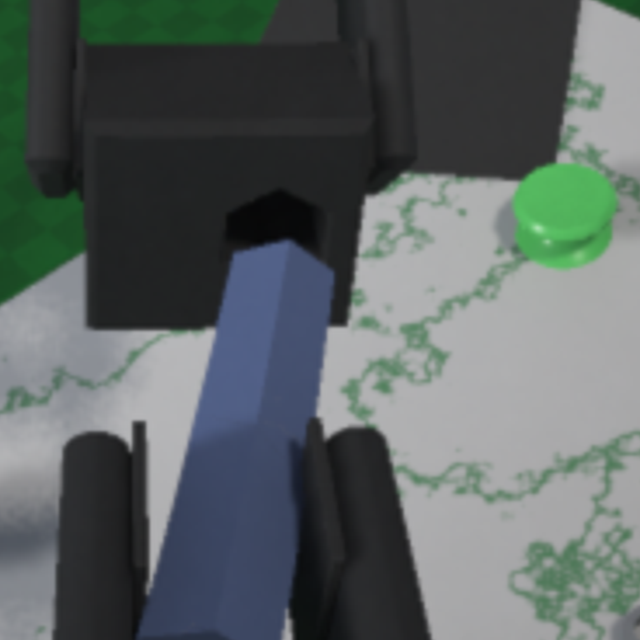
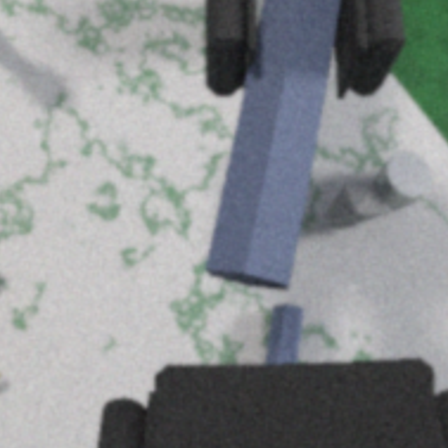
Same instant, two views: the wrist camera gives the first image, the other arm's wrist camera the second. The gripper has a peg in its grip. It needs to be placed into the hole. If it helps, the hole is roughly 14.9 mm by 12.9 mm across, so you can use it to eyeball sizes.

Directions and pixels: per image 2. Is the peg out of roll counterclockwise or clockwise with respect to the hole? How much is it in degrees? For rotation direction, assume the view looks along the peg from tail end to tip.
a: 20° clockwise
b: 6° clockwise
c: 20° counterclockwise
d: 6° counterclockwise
b
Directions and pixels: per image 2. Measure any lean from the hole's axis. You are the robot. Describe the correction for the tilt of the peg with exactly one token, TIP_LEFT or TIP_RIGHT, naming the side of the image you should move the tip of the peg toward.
TIP_RIGHT
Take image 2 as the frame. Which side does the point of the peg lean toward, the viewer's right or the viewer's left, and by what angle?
The viewer's left, 12°
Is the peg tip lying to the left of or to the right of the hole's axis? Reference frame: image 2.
right
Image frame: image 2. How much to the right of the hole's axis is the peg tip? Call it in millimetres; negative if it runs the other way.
1.2
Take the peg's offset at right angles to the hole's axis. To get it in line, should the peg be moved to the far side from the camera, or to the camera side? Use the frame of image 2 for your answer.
To the far side from the camera, 2.2 mm.
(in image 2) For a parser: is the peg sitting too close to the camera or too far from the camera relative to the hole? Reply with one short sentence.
It is too close to the camera.
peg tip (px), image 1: (279, 285)
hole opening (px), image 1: (275, 239)
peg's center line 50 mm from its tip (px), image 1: (211, 625)
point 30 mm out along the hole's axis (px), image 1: (304, 400)
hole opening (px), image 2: (239, 364)
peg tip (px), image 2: (247, 280)
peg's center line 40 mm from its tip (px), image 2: (297, 32)
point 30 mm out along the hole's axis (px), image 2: (238, 166)
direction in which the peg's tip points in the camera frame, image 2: [-0.21, 0.89, -0.40]
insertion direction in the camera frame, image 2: [0.00, 0.92, -0.40]
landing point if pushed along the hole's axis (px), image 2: (248, 364)
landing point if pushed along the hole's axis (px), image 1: (268, 225)
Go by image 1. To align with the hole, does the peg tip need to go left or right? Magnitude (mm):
right, 0.6 mm
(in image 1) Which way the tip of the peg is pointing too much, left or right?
It points too much to the right.
